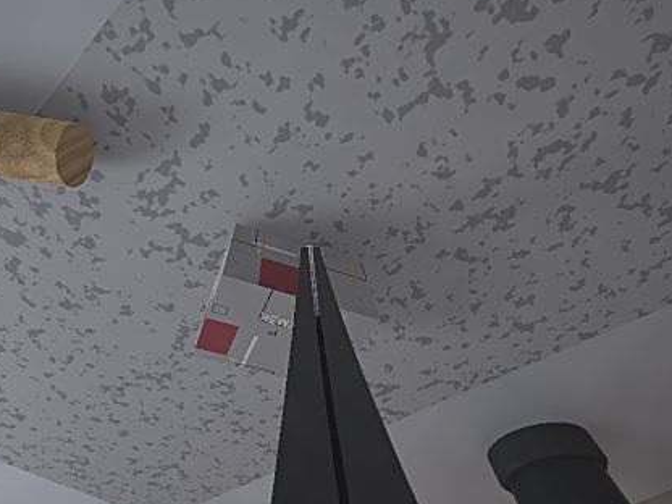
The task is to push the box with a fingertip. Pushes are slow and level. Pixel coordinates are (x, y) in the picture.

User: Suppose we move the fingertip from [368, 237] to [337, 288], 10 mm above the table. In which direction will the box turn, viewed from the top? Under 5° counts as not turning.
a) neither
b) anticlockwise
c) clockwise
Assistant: c

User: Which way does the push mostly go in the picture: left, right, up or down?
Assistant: down
